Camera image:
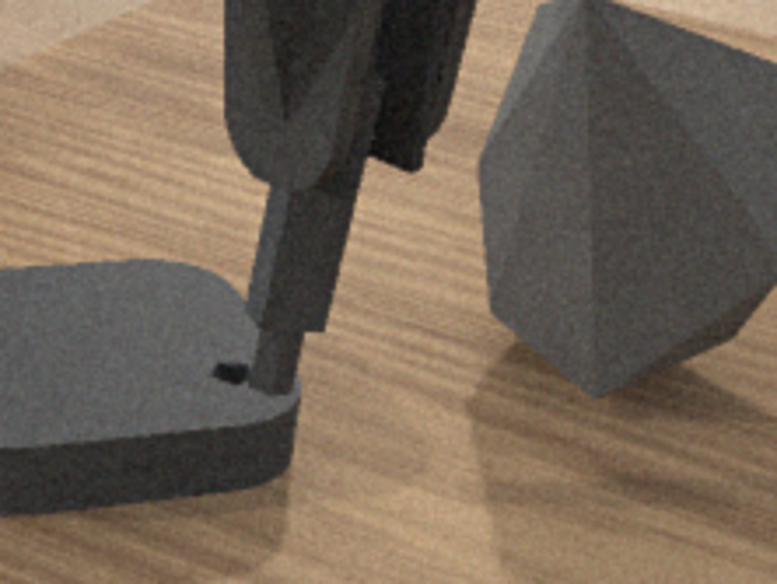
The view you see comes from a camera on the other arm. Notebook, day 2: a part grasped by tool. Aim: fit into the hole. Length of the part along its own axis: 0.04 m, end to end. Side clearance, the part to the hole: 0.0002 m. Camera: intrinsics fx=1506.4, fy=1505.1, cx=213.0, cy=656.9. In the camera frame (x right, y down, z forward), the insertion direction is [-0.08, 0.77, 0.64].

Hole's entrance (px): [233, 372]
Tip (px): [269, 387]
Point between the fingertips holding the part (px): [330, 163]
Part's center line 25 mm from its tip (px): [311, 198]
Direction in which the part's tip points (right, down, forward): [-0.18, 0.79, 0.58]
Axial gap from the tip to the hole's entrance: 4.9 mm
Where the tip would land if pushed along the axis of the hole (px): [265, 420]

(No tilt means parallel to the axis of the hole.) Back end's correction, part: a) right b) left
b

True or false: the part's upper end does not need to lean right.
true

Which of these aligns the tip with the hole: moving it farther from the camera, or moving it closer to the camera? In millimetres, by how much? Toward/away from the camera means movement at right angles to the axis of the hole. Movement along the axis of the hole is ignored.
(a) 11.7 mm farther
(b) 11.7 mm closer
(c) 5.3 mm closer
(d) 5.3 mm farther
a

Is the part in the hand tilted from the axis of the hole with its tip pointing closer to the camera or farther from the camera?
Closer

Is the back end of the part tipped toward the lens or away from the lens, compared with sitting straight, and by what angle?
Away from the lens, 4°

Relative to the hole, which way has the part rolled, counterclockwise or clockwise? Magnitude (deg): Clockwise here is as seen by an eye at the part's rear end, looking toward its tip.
Unclear from this view: somewhere between 5° clockwise and 32° counterclockwise. I'd look again from closer, or from another side.
